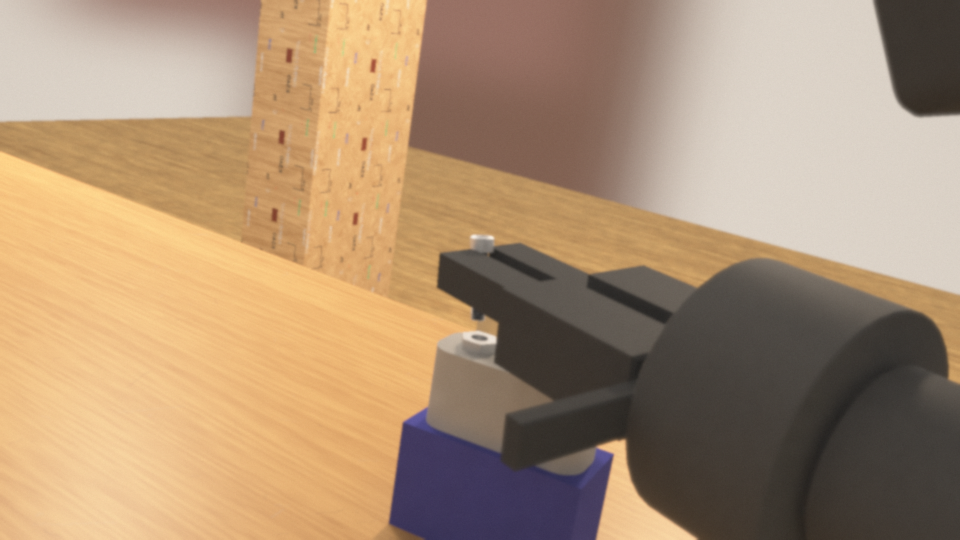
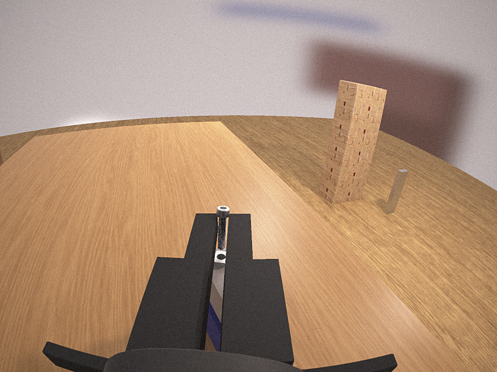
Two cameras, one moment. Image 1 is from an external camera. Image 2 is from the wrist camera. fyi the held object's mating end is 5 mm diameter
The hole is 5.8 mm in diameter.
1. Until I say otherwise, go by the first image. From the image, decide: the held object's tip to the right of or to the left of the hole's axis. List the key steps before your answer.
Bottom at (477, 319), hole at (479, 337)
Gap along the axis ≈ 5.4 mm
Pushed straight in, it lands at (475, 335)
Its miss has a component of 4.7 px to the left
Scale that way ≈ 3.05 px/mm
Offset = 4.7 / 3.05 = 1.5 mm
Answer: left

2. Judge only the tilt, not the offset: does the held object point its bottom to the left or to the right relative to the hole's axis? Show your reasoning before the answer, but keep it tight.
Bottom at (477, 319)
20 mm back along its center line: (481, 259)
If it were straight, that would be at (486, 261)
The difference has a component of 6.2 px to the left
At about 3.1 px/mm, that's 6.2 / 3.1 = 2.0 mm
Its top leans asin(2.0 / 20) = 6° that way, so its bottom points to the right
Answer: right

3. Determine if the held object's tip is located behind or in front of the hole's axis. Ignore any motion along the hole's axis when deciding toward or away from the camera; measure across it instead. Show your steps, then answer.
The first image: bottom at (477, 319), hole at (479, 337)
The second image: bottom at (221, 248), hole at (221, 256)
Let g be the gap along the axis, d the offset away from the first image's camera, and s the offset to the right in the first image
s ≈ -1.6 mm
In the first image it looks 5.6 mm out along the axis: 0.94 g + 0.34 d = 5.6
In the second image it looks 0.0 mm across the axis (right is positive): 0.67 d + 0.74 s = 0.0
Solving: g = 5.3 mm, d = 1.8 mm
Answer: behind

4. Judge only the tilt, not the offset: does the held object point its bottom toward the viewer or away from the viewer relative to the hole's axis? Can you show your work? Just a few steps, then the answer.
If it were straight, the held object would be seen about 71° from end-on
It's seen about 79° from end-on
Its top leans 79 - 71 = 8° away from the viewer, so its bottom points toward the viewer
Answer: toward
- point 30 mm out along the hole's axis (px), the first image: (493, 250)
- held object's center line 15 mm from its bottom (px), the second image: (222, 227)
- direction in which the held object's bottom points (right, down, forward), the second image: [-0.09, 0.95, 0.30]
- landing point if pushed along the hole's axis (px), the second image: (221, 254)

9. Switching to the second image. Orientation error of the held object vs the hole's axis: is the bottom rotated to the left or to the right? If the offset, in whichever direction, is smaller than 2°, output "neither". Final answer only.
neither

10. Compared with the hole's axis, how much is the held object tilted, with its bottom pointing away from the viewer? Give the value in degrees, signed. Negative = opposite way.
-10
